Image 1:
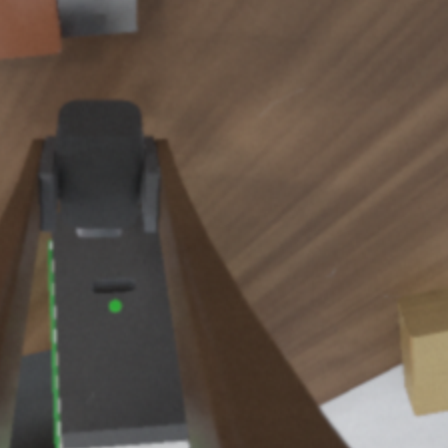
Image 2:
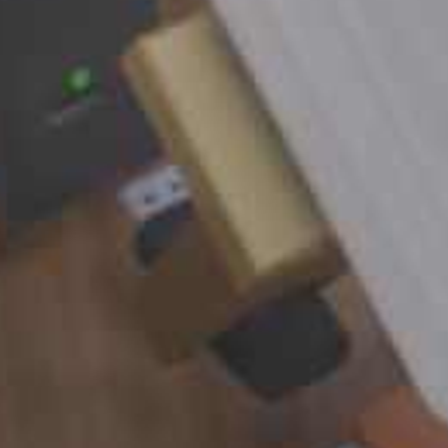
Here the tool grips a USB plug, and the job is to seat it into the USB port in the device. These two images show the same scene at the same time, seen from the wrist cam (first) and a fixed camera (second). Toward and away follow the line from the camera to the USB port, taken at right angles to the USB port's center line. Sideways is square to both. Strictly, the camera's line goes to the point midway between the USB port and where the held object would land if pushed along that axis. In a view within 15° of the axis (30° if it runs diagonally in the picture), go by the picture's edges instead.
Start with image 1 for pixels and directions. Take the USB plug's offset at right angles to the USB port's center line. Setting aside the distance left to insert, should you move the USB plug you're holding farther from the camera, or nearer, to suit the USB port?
Nearer
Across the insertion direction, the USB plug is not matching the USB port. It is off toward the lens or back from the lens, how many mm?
Back from the lens, 5.7 mm.
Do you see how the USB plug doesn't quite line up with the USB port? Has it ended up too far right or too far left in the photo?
It's ended up too far left.
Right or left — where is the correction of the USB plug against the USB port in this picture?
Right
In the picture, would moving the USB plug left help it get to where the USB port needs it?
No
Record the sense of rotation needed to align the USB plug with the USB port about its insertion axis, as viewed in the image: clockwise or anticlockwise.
anticlockwise
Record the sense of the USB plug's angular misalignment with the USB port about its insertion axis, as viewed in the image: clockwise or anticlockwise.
clockwise
